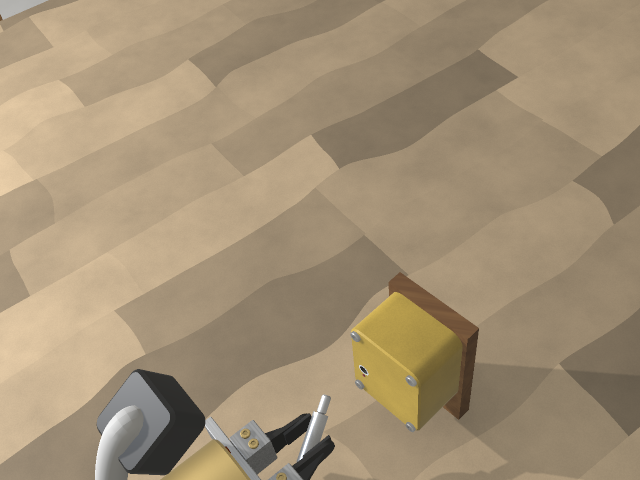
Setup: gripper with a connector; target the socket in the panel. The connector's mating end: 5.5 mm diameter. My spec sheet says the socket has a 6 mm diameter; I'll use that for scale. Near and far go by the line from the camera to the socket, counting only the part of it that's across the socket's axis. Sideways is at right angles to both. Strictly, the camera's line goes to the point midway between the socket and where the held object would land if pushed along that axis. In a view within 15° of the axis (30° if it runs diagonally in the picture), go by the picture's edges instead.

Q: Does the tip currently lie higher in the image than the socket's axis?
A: Yes

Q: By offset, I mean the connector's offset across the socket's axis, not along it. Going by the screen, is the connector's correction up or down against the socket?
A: The correction is down on the screen.

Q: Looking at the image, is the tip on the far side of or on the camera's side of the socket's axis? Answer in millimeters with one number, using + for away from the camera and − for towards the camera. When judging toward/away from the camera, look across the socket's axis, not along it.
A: 1.4

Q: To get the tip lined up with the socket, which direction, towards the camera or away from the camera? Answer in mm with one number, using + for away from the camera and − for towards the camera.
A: -1.4

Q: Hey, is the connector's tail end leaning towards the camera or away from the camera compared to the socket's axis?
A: Away

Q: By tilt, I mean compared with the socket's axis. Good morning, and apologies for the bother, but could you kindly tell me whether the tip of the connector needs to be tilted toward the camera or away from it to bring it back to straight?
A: Away
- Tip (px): (327, 395)
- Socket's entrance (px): (363, 370)
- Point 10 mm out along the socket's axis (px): (351, 381)
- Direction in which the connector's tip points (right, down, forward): [0.33, -0.93, 0.18]
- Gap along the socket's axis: 26.6 mm
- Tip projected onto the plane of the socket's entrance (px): (359, 366)
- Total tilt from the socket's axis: 33.4°
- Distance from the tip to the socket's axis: 3.8 mm
